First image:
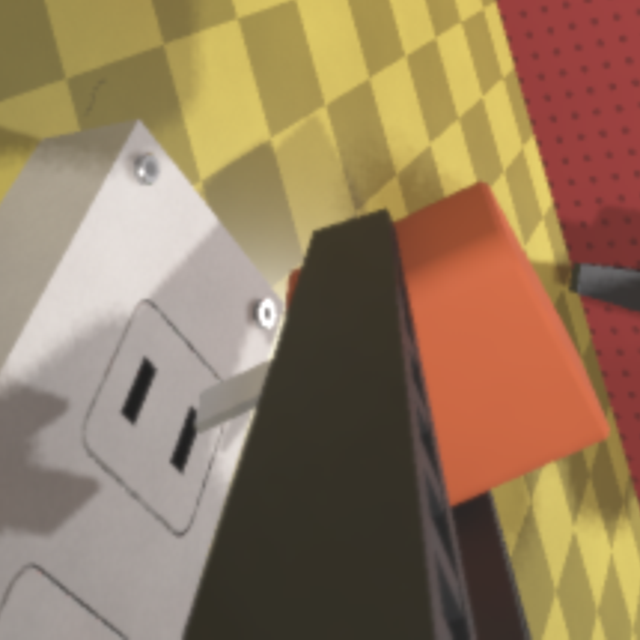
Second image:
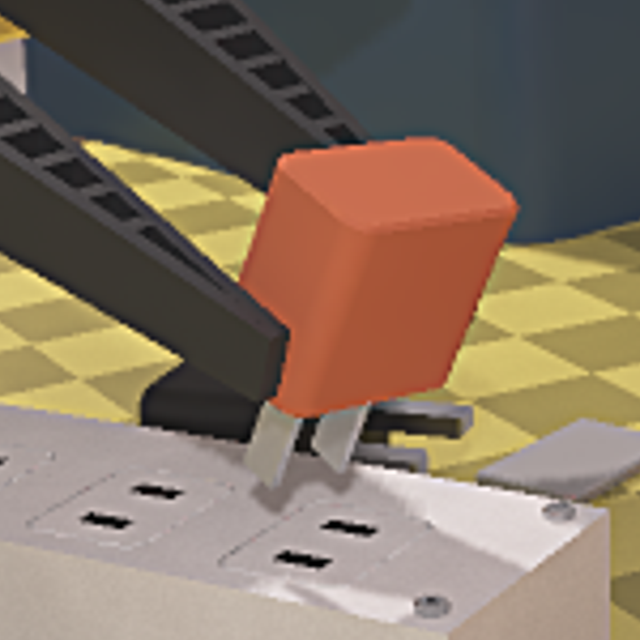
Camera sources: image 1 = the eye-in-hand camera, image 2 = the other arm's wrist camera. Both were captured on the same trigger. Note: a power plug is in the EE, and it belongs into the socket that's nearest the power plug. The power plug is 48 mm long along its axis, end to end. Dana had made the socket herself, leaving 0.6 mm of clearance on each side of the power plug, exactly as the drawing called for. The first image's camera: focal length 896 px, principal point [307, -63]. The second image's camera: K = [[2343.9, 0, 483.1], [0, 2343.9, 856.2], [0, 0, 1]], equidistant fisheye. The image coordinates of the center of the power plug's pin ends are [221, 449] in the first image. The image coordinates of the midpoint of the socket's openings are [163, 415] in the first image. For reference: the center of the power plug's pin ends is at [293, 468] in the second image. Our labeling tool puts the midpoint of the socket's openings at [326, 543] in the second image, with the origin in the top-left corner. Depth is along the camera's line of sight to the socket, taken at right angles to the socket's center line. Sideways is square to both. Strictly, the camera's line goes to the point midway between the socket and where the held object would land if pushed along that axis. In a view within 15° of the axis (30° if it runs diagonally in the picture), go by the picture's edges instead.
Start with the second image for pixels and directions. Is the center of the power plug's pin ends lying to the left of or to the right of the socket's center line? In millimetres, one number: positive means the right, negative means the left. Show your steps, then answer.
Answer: Tip at [293, 468], socket at [326, 543]
Gap along the axis ≈ 11.4 mm
Pushed straight in, it lands at [298, 542]
Its miss has a component of 28.3 px to the left
Scale that way ≈ 7.01 px/mm
Offset = 28.3 / 7.01 = 4.0 mm
So: -4.0
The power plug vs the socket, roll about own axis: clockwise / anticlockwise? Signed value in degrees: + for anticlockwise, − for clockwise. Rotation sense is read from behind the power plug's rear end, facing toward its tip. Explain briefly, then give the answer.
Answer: Across its tip, its midline runs from [280, 455] to [307, 481]
Matched to the socket, that would run from [276, 456] to [311, 479]
So it's rolled about 16° clockwise
So: -16
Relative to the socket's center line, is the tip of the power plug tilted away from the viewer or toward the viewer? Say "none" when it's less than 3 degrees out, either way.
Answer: Away
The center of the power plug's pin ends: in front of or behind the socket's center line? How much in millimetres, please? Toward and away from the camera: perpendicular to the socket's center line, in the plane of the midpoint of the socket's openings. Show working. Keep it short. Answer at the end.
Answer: The second image: tip at [293, 468], socket at [326, 543]
The first image: tip at [221, 449], socket at [163, 415]
Let g be the gap along the axis, d the offset away from the second image's camera, and s the offset to the right in the second image
s ≈ -4.0 mm
In the second image it looks 10.9 mm out along the axis: 0.92 g + 0.39 d = 10.9
In the first image it looks 8.1 mm out along the axis: 0.76 g - 0.64 d - 0.05 s = 8.1
Solving: g = 11.4 mm, d = 1.1 mm
So: Behind, 1.1 mm
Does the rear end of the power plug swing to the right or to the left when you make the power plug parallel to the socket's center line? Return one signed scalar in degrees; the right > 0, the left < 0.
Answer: -20
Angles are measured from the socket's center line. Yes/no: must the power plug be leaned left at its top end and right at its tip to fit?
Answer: yes
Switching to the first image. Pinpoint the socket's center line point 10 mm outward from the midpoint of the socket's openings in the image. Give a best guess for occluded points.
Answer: [219, 415]
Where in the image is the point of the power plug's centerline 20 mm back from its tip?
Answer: [352, 389]
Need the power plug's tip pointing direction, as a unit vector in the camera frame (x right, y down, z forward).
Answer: [-0.88, 0.46, 0.11]
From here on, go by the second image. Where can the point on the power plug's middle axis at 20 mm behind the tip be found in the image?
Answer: [336, 353]
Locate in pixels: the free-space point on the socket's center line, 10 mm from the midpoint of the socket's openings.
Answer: [323, 478]
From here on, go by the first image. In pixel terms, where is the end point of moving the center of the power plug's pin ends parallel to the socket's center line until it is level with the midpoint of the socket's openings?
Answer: [157, 448]
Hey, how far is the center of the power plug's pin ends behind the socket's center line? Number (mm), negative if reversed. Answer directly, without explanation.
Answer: -0.8
